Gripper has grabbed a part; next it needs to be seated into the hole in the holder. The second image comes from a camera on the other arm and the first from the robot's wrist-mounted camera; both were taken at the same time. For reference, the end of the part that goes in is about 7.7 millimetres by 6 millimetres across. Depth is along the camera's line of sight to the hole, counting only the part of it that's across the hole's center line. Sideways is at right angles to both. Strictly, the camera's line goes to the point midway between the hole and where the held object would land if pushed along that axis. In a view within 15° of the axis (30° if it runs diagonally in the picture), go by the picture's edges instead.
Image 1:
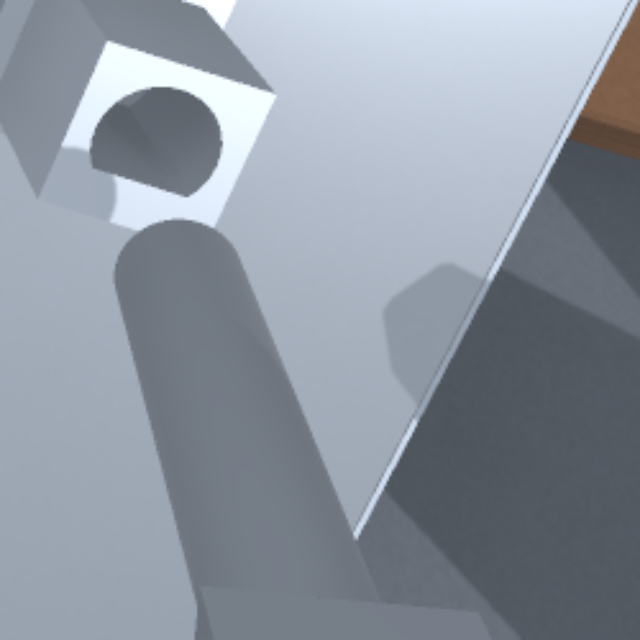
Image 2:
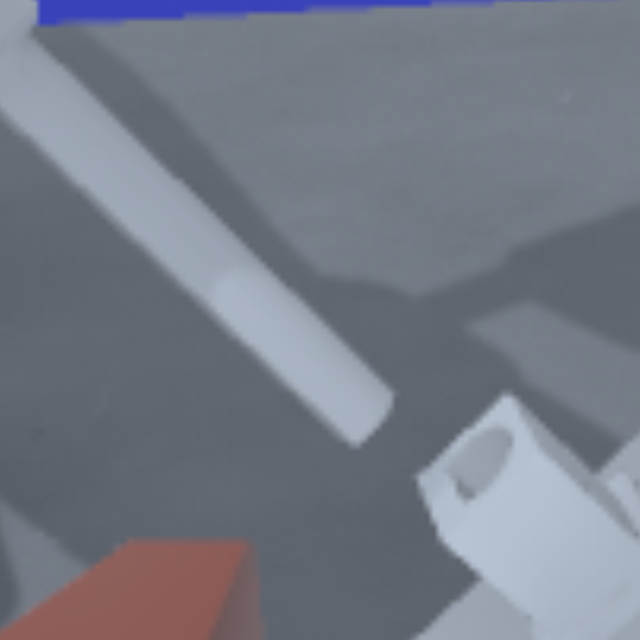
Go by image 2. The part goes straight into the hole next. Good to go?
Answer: Not yet. Swing the part's back end 3 deg down in the image and 9 deg closer to the camera, pivoting on its tip. Turn it 18 deg clockwise, as seen from its back end. Shift the part 3.9 mm up in the image and 0.8 mm closer to the camera. Then guide it straight in.
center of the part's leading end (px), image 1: (178, 277)
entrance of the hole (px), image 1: (156, 147)
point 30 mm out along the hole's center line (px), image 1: (313, 390)
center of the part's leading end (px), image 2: (363, 422)
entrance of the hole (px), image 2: (476, 465)
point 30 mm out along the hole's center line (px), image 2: (235, 248)
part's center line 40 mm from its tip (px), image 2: (9, 82)
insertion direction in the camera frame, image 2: [0.64, 0.57, 0.52]
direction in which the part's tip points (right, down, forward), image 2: [0.66, 0.65, 0.38]
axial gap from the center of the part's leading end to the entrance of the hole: 10.8 mm
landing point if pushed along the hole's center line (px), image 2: (444, 494)
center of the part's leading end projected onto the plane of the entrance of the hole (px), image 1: (132, 199)
